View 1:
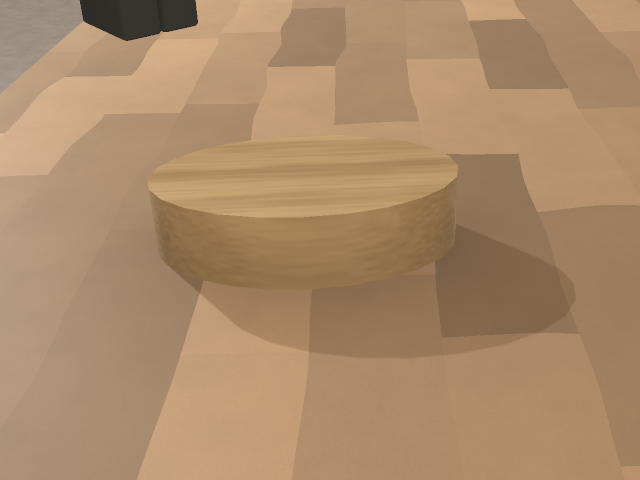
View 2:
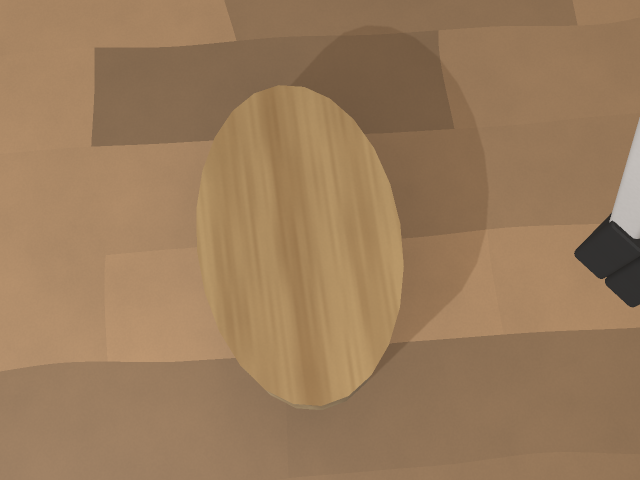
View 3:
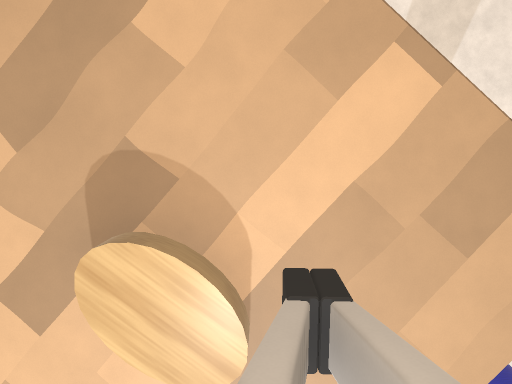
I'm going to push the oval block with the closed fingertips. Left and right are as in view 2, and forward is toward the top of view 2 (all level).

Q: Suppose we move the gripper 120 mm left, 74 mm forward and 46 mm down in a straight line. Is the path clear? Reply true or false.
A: true
